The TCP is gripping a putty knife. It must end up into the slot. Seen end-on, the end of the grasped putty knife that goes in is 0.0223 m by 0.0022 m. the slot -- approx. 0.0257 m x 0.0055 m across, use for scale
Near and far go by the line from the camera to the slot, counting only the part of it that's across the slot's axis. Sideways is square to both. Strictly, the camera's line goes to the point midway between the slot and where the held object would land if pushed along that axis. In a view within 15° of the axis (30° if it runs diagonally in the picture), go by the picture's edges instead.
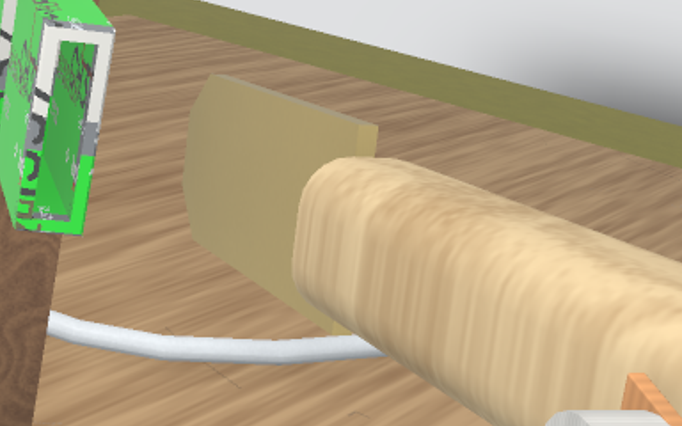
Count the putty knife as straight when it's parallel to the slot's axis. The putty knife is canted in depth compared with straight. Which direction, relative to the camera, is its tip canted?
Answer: Away from the camera
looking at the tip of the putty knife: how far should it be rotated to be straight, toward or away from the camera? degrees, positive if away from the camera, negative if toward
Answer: -3°
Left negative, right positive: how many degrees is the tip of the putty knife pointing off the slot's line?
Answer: -9°
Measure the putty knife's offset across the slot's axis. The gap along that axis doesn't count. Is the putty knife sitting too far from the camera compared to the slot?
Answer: Yes
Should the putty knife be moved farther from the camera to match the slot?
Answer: No
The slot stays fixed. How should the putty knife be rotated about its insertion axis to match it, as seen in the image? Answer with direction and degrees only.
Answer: clockwise 2 degrees
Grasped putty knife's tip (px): (189, 148)
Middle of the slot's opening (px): (64, 132)
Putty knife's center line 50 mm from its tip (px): (344, 226)
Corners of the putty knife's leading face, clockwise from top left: (189, 111), (197, 111), (189, 184), (182, 184)
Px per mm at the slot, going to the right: 7.3
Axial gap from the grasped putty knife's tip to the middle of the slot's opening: 0.0022 m
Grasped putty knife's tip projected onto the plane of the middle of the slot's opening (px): (186, 143)
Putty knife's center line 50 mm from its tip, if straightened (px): (290, 283)
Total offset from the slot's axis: 0.0172 m
